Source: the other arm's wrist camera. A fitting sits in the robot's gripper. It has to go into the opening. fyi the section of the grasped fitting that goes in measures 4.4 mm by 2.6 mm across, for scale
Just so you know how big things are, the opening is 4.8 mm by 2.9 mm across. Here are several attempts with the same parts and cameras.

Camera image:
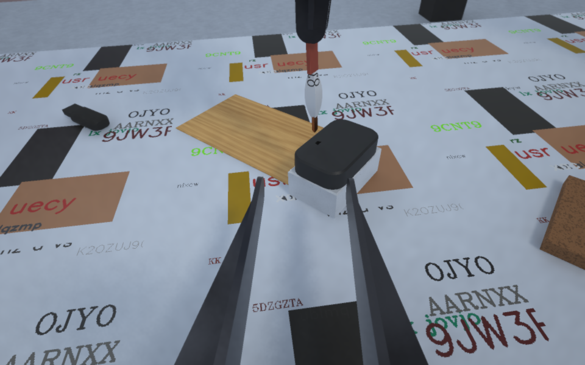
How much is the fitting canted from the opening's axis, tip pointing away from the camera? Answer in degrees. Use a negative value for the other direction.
-1.0
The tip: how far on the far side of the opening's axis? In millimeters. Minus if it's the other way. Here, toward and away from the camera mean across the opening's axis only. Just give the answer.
+1.6
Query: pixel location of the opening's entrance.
[317, 142]
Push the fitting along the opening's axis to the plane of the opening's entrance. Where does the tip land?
[314, 141]

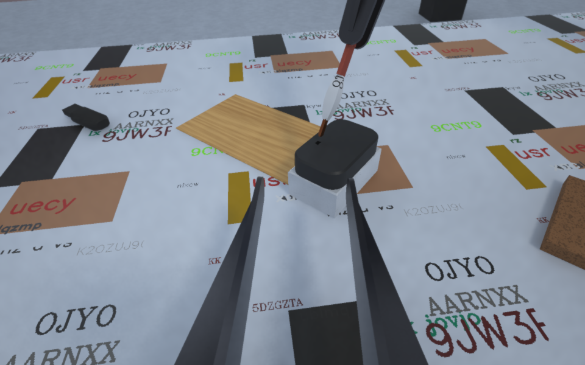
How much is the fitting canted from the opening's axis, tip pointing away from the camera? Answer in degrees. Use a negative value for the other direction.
-27.1
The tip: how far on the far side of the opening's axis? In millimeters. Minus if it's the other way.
+2.7
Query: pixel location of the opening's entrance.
[317, 142]
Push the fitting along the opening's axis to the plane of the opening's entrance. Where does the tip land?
[319, 140]

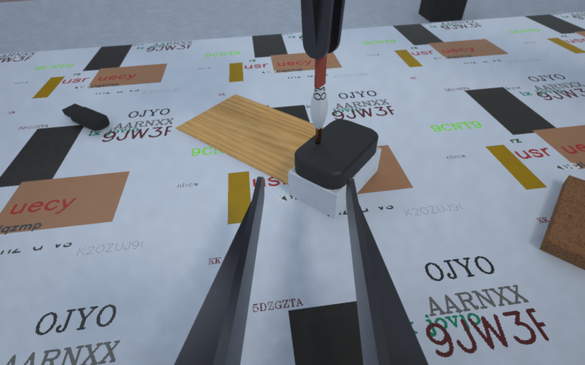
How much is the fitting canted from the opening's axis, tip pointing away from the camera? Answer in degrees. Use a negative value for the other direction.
0.0
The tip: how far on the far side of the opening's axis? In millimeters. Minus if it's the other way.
0.0
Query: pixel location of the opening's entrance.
[317, 142]
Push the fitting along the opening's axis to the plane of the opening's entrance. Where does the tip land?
[317, 142]

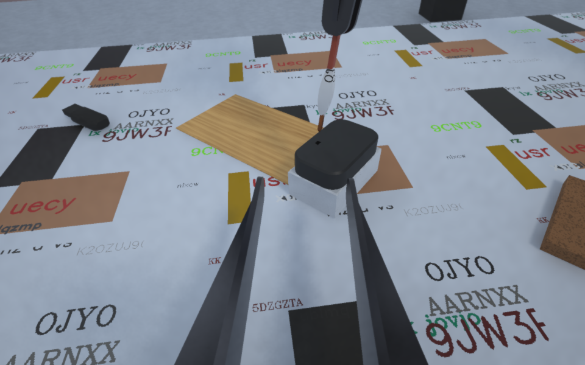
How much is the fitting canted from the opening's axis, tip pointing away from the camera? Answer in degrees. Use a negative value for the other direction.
-8.3
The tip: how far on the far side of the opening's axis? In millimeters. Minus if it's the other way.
-1.3
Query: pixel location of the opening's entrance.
[317, 142]
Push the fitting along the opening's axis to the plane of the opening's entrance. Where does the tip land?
[318, 143]

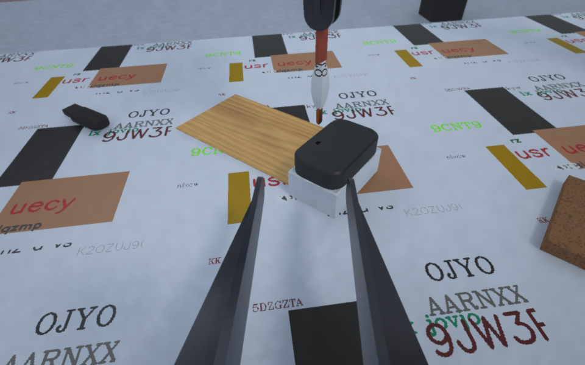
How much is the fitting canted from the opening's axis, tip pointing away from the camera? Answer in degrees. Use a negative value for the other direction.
-0.5
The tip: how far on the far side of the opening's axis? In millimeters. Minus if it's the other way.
-0.1
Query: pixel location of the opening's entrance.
[317, 142]
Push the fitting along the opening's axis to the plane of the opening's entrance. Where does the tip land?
[318, 142]

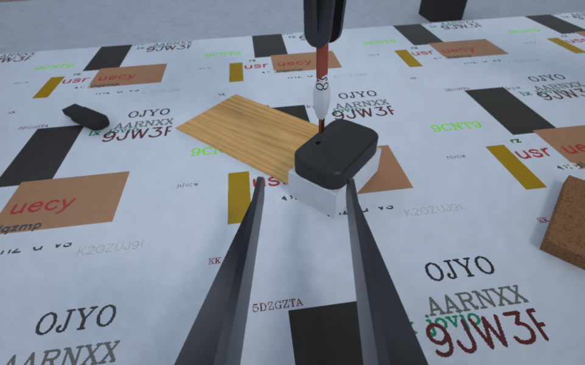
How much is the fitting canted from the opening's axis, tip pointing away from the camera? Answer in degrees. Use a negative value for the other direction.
+2.0
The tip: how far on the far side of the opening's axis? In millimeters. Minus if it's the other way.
+3.2
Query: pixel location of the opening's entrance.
[317, 142]
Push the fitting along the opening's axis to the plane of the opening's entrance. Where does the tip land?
[320, 140]

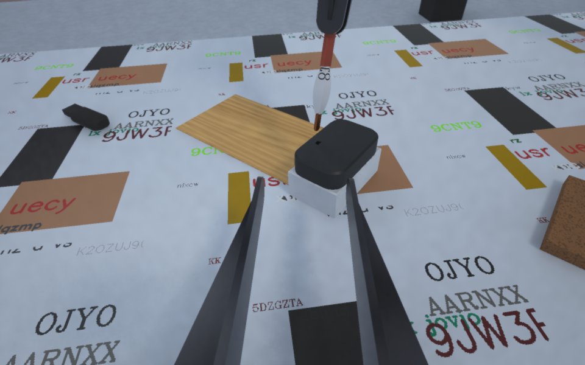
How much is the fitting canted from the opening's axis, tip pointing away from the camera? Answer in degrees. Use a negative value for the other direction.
-18.2
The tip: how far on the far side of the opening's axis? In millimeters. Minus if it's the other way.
+3.0
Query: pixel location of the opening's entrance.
[317, 142]
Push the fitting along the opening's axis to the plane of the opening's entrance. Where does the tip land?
[315, 140]

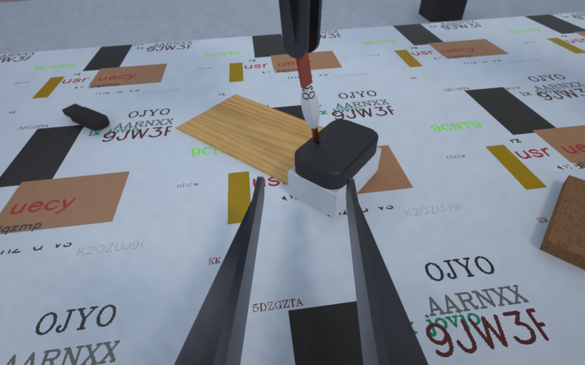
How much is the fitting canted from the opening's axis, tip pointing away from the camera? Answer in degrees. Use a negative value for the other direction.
-1.6
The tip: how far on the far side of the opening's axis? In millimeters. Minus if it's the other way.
-1.3
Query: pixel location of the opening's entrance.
[317, 142]
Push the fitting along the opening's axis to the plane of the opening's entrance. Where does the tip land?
[316, 143]
